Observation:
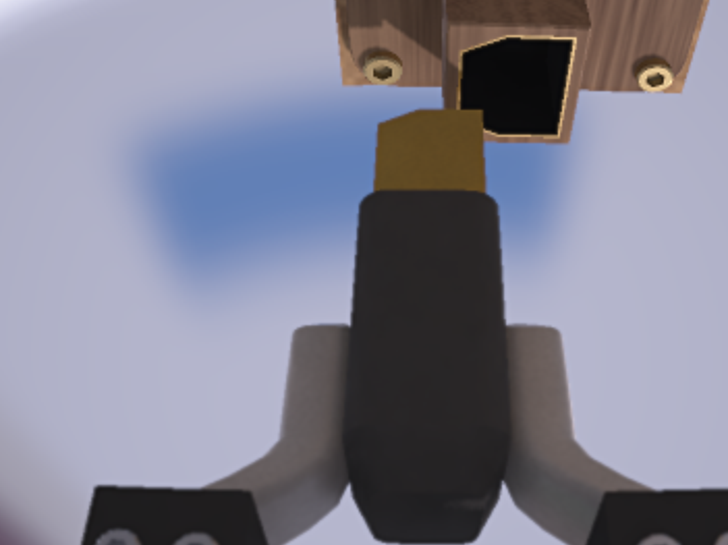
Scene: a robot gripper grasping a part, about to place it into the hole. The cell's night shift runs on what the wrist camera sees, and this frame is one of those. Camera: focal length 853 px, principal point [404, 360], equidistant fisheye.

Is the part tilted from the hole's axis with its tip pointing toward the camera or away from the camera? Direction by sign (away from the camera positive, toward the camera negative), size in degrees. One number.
+4
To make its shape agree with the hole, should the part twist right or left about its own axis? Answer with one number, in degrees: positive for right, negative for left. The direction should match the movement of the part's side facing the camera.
0
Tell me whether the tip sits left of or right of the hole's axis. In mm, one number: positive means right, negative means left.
-13.1
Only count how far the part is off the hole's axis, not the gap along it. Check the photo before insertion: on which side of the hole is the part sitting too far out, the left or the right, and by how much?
The left, 13.1 mm
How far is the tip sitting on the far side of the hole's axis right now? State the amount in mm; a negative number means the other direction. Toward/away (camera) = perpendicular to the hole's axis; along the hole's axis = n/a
+8.1
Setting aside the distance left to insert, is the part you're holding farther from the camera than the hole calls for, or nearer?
Farther
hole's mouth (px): [513, 88]
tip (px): [428, 155]
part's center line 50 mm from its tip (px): [426, 457]
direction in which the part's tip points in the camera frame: [0.02, -0.84, 0.54]
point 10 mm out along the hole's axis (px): [518, 136]
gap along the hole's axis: 5.4 mm
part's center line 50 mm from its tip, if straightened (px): [430, 468]
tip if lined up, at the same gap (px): [515, 113]
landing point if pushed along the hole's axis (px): [428, 130]
